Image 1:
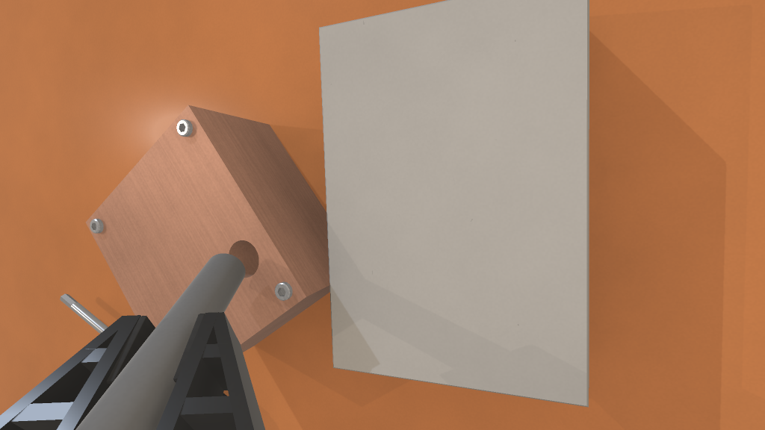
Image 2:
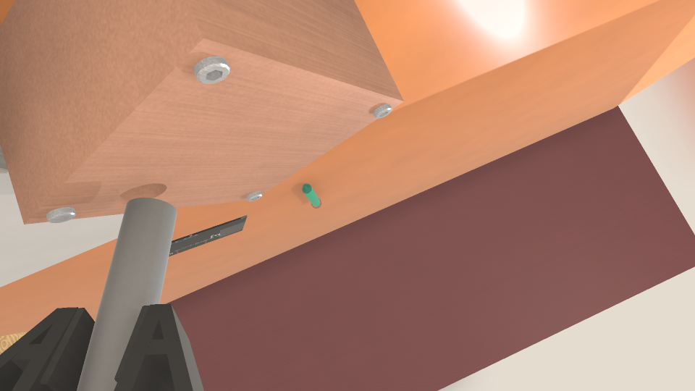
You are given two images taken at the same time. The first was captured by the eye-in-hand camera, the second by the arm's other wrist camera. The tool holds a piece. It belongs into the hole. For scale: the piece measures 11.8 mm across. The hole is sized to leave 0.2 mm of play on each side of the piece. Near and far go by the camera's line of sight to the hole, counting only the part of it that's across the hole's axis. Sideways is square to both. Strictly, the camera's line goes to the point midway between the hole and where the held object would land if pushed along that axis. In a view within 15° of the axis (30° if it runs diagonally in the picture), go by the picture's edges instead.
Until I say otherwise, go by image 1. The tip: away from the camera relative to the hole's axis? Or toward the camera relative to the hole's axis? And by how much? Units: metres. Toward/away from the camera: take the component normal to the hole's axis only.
Away, 0.002 m

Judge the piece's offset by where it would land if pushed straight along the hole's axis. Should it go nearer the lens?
Yes
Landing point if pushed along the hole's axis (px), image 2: (145, 189)
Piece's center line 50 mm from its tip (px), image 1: (133, 408)
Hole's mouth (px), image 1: (243, 259)
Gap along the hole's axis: 0.006 m
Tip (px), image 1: (226, 269)
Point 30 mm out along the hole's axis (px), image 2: (181, 303)

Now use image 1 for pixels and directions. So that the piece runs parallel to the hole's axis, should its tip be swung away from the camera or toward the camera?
Toward

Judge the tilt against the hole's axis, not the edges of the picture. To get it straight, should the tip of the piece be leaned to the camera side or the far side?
Lean it 16° to the camera side.
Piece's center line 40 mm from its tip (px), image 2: (112, 381)

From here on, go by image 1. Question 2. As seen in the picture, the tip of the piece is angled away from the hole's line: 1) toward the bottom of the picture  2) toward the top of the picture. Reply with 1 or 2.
2

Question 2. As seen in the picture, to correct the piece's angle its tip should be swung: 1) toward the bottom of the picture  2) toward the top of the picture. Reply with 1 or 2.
1
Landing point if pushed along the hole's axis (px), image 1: (239, 266)
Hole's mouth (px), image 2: (142, 194)
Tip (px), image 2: (152, 209)
